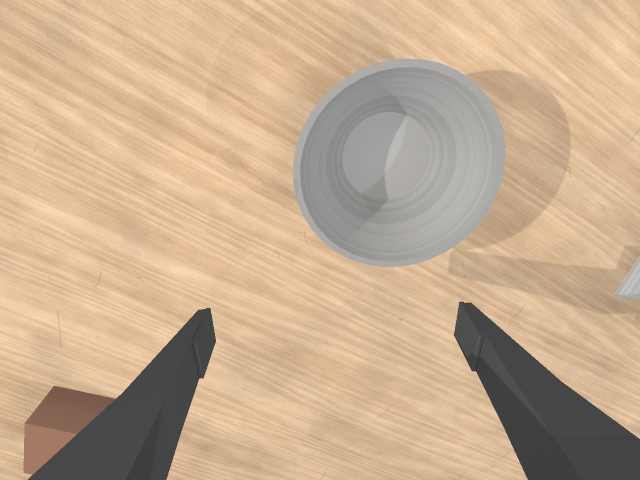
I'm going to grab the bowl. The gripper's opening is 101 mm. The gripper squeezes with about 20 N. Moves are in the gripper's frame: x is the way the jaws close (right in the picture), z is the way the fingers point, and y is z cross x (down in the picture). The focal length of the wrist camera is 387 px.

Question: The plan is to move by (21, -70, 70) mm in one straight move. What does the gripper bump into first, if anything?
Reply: The bowl

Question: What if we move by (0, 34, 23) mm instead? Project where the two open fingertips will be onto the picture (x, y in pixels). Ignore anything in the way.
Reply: (233, 351) and (432, 346)

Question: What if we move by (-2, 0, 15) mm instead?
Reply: (216, 303) and (440, 298)
